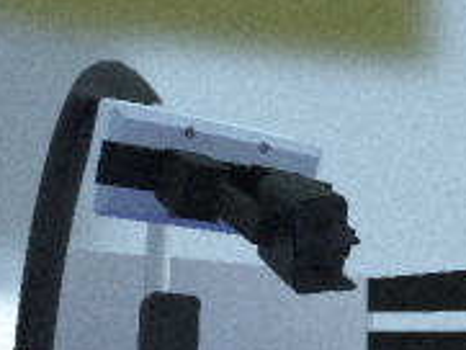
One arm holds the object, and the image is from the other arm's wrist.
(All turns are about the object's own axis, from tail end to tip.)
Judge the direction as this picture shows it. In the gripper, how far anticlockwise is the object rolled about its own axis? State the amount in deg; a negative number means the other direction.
14
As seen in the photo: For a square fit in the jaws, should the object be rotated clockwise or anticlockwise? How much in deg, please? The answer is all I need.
clockwise, 14 deg
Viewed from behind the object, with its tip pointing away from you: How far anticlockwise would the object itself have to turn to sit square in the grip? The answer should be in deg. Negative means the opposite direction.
14
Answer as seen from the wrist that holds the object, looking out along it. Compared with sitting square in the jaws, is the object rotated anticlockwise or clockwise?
clockwise
